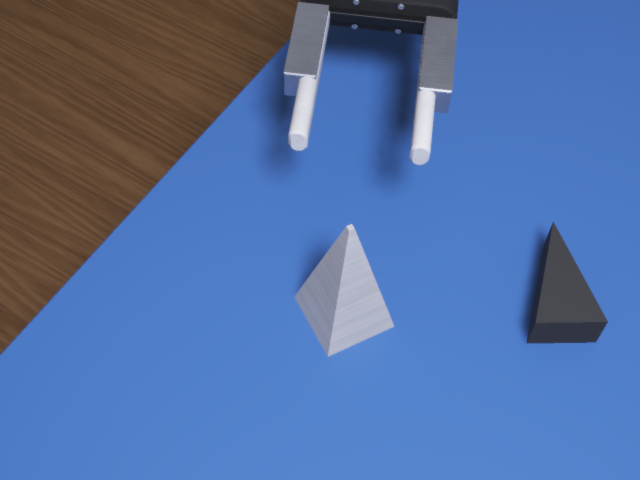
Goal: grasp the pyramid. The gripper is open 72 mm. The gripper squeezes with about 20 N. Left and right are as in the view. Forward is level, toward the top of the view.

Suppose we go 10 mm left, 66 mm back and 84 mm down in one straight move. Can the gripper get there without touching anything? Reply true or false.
true
